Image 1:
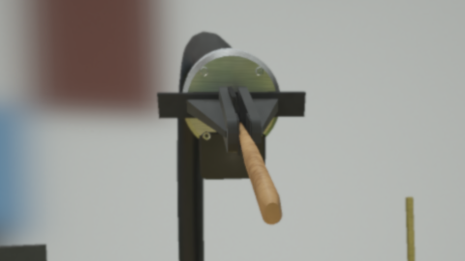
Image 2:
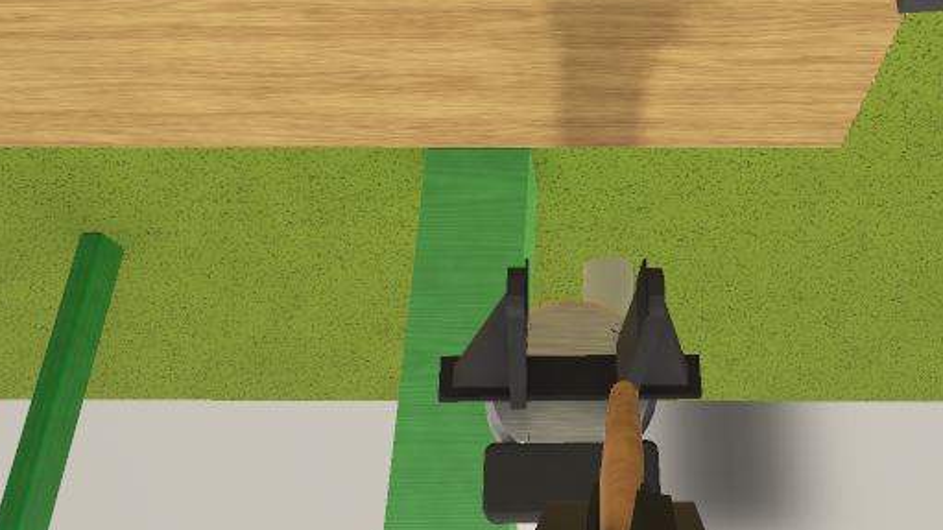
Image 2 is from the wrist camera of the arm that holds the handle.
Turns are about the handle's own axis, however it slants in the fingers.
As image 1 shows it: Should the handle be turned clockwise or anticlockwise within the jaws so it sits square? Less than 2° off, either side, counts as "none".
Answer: clockwise
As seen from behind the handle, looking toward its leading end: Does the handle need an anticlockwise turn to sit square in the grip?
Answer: yes
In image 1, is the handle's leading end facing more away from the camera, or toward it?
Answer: toward
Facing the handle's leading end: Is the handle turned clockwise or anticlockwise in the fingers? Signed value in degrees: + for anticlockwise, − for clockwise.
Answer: 9.9
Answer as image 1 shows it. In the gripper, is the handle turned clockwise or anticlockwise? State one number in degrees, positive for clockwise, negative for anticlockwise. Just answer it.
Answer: -9.9
